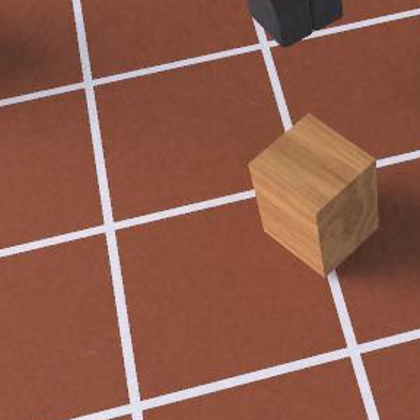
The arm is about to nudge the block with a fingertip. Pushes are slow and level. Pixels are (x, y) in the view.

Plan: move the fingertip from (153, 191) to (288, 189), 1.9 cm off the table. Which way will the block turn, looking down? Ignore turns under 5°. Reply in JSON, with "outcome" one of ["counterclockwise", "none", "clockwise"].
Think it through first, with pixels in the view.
In the view, it goes mostly right.
The center of mass is at (316, 197). Projected to the push's height, it's at (315, 188).
The push's line passes through the center of mass.
Pushing right, through the center of mass, slides it with almost no turn.
Answer: {"outcome": "none"}
